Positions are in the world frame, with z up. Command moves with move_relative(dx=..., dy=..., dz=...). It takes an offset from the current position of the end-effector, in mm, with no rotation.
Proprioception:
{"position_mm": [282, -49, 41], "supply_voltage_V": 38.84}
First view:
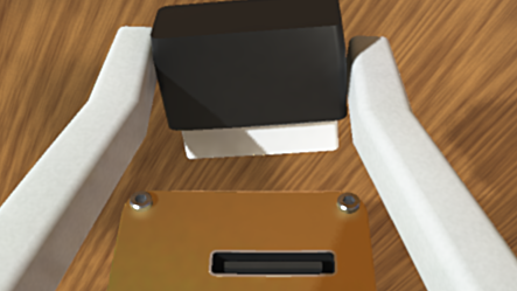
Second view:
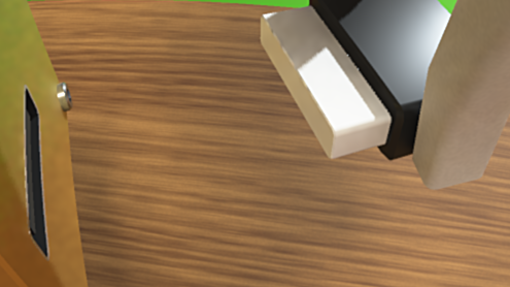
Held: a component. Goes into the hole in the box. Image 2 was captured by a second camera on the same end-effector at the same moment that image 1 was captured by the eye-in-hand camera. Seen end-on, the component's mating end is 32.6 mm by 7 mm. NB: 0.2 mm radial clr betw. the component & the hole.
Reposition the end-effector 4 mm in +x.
move_relative(dx=4, dy=0, dz=0)

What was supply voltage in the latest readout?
38.84 V
